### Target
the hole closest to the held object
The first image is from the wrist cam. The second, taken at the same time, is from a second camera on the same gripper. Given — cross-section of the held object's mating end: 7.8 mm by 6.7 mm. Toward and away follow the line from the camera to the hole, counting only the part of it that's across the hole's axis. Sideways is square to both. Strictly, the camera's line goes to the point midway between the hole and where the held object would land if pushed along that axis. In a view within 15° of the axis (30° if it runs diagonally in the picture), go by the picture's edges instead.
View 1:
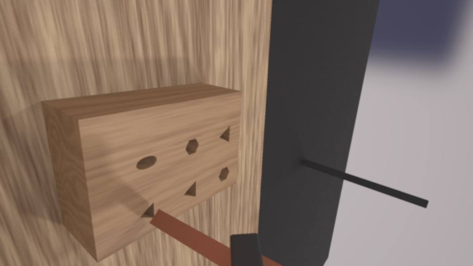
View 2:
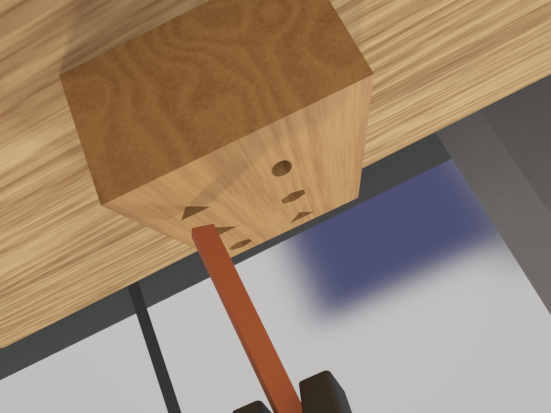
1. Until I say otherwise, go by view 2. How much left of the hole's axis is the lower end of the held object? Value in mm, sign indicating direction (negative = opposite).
0.2
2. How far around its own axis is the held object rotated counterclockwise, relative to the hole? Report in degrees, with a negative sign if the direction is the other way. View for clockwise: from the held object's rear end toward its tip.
8.7
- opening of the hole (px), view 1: (149,212)
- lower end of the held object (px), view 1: (156,217)
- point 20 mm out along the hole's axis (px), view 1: (174,230)
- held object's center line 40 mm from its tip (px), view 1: (217,253)
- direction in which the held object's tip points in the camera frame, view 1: [-0.80, -0.19, 0.57]
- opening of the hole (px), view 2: (192,211)
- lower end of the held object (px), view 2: (199,229)
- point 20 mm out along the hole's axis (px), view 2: (218,275)
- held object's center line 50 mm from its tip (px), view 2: (280,401)
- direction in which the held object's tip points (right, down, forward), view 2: [-0.46, -0.85, 0.26]
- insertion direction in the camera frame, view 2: [-0.40, -0.87, 0.29]
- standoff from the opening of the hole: 5.7 mm
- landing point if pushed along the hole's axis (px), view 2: (192,212)
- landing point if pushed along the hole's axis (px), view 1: (149,212)
